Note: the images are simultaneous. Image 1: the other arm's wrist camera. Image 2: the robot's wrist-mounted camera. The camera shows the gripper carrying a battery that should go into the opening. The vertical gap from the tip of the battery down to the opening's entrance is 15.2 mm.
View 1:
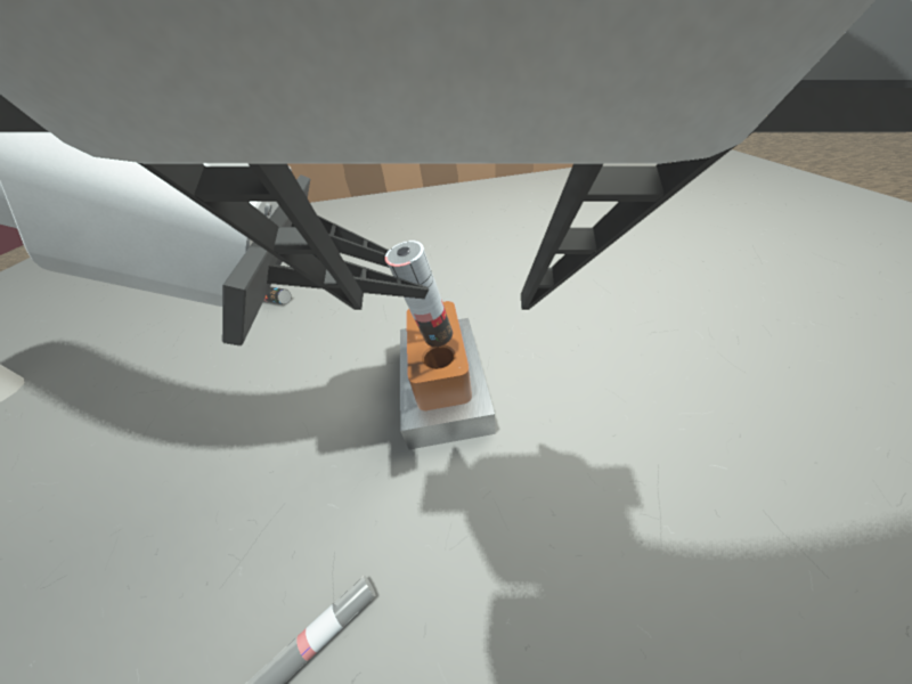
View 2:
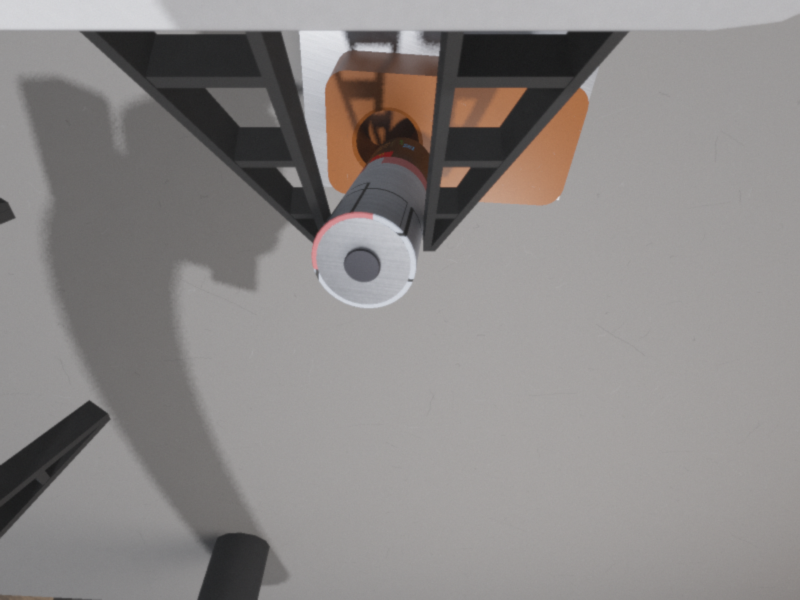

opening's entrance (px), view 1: [438, 356]
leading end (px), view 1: [438, 335]
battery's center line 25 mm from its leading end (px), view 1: [428, 311]
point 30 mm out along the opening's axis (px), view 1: [431, 324]
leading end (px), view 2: [401, 170]
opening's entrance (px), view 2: [387, 144]
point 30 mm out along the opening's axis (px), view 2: [385, 180]
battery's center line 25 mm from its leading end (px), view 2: [392, 193]
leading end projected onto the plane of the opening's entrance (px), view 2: [401, 153]
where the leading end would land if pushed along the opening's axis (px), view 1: [441, 350]

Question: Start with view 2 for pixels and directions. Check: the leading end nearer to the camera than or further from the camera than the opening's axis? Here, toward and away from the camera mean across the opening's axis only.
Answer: further

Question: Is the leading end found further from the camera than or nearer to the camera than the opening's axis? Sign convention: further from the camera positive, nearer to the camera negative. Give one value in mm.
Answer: 3.0

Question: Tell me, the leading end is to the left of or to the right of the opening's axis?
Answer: right

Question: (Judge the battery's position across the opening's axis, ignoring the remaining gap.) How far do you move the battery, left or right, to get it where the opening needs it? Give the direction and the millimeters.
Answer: 5.1 mm left

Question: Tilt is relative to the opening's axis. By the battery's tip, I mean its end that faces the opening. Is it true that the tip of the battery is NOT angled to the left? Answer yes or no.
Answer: yes

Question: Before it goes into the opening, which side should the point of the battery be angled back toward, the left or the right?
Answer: It should be angled back toward the left.

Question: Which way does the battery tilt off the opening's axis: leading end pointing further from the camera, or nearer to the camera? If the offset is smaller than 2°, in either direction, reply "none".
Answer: further

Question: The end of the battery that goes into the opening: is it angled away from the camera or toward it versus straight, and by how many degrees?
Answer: Away from the camera, 7.7°
